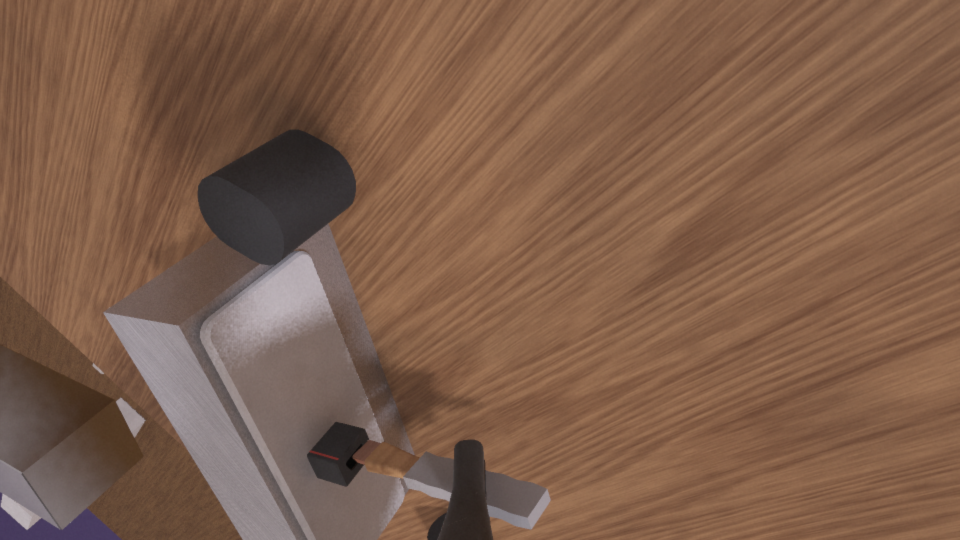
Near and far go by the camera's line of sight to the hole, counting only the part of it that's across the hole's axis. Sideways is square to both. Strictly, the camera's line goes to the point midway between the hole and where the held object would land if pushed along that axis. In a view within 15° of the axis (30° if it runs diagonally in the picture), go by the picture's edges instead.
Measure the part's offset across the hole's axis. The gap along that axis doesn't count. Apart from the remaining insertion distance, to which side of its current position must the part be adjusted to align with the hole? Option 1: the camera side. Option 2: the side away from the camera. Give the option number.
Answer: 2

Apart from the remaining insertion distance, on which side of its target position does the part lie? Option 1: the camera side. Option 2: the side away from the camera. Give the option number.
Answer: 1

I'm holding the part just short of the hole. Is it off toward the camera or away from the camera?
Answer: It's off toward the camera.

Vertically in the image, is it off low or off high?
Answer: High

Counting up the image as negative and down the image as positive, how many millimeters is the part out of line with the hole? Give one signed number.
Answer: -2.0 mm

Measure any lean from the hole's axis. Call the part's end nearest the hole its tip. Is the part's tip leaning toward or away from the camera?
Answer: It's leaning away from the camera.

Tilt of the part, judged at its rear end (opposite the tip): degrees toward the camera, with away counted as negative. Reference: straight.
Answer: 8°

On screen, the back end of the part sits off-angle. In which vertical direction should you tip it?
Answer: Up

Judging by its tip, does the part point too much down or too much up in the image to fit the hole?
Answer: up

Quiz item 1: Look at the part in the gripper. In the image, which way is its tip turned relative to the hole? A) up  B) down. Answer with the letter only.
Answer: A
